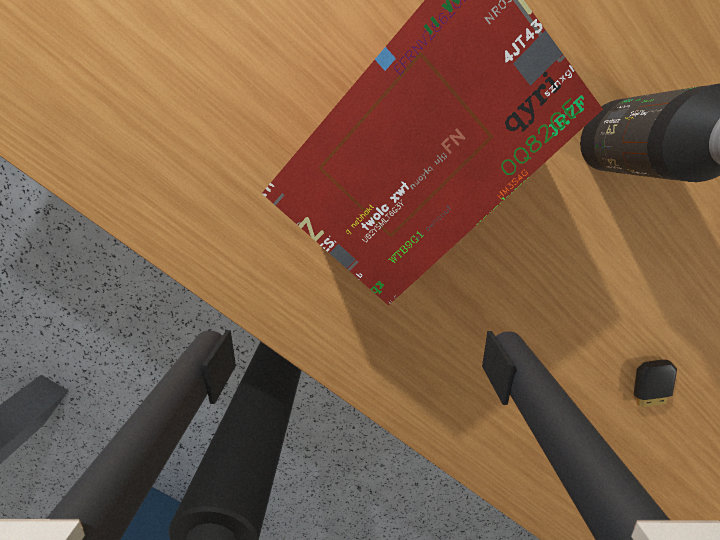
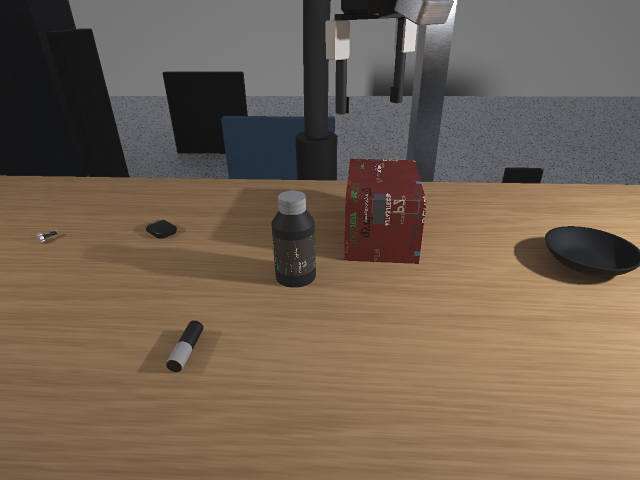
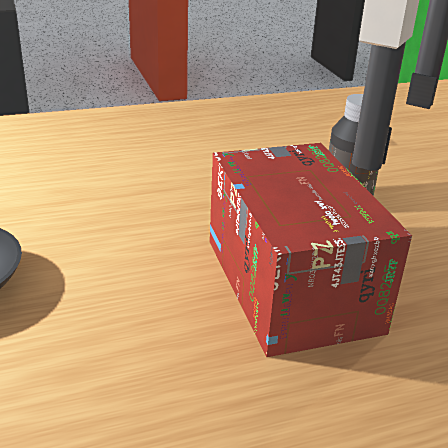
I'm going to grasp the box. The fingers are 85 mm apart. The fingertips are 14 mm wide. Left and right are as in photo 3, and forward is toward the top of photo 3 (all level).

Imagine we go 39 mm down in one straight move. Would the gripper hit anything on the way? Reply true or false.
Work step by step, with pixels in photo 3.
Path of the gripper's tip: (396, 130) to (383, 193)
Height above the table: 150 mm to 111 mm
Nothing is in the way.
Answer: false
